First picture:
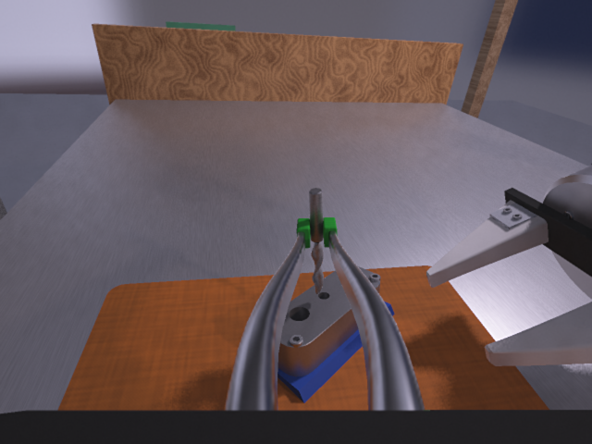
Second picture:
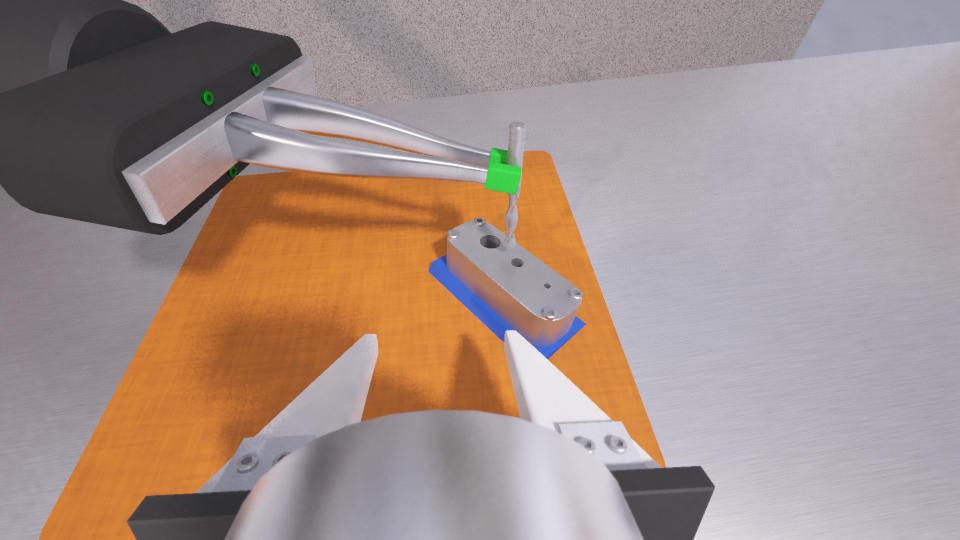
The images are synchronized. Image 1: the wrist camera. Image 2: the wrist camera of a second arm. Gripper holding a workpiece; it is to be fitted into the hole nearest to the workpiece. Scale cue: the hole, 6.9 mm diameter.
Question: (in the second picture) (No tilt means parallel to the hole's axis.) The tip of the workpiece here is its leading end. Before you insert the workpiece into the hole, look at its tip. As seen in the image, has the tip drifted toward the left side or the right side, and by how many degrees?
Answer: The right side, 5 degrees
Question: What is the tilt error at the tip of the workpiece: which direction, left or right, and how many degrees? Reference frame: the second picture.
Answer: Right, 5°
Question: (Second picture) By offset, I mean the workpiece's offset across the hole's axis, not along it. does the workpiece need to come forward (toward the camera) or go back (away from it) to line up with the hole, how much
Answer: forward, 2.8 mm
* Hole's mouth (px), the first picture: (323, 295)
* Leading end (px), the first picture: (318, 290)
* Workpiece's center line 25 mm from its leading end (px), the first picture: (317, 255)
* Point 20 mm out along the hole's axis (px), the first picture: (323, 267)
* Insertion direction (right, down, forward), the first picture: [0.05, 0.90, 0.43]
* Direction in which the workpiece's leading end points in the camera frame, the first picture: [0.05, 0.86, 0.51]
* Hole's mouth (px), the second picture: (517, 262)
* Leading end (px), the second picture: (509, 245)
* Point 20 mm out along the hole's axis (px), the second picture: (523, 232)
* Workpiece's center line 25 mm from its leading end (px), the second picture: (512, 204)
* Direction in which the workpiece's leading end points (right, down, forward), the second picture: [0.01, 0.71, 0.70]
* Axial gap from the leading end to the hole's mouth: 8.2 mm
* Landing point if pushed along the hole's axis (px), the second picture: (507, 257)
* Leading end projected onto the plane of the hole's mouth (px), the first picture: (318, 301)
